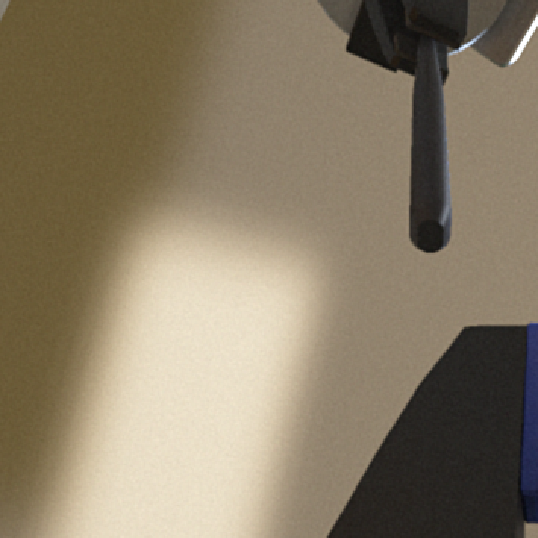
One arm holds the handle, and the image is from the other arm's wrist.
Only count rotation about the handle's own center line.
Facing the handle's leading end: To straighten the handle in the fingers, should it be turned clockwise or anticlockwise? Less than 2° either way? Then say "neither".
clockwise
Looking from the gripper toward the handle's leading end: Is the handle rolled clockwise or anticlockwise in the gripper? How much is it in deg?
20.6° clockwise
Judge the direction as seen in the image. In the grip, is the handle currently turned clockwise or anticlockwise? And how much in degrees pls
20.6° anticlockwise
